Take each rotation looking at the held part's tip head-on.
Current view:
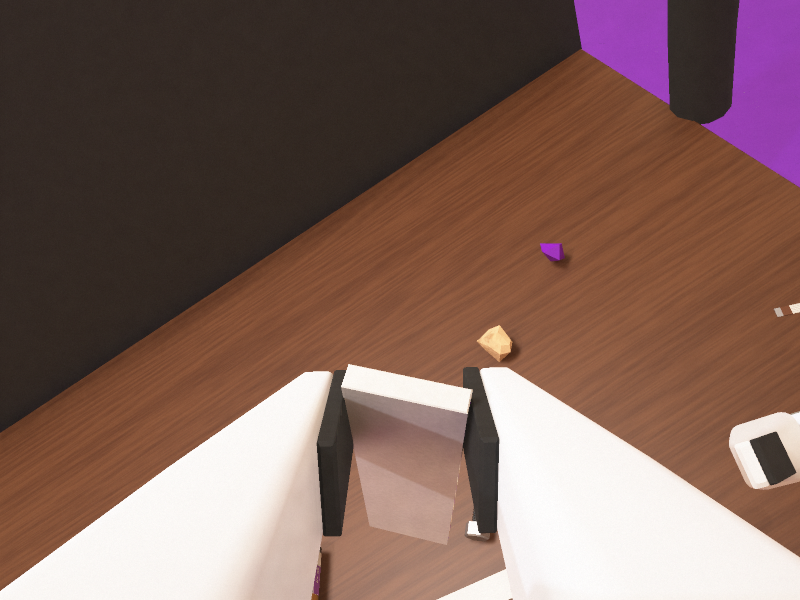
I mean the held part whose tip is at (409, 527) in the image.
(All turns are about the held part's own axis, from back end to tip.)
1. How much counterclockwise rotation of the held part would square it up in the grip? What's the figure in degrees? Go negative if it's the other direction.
-15
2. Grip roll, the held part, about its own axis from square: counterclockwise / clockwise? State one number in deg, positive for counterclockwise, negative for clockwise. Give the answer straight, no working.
15
